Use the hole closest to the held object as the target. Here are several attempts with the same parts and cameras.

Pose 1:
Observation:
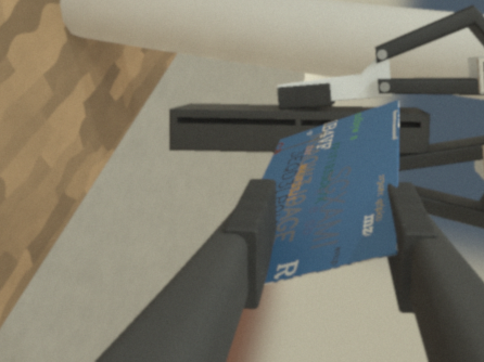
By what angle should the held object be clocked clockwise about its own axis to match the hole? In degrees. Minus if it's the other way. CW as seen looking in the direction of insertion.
23.8

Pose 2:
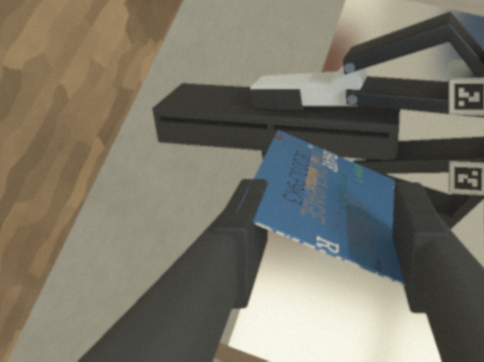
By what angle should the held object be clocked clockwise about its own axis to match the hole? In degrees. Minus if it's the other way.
-22.8

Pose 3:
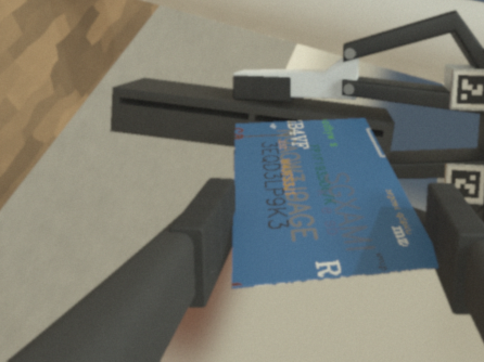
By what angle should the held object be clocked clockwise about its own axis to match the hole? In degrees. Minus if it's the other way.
6.3
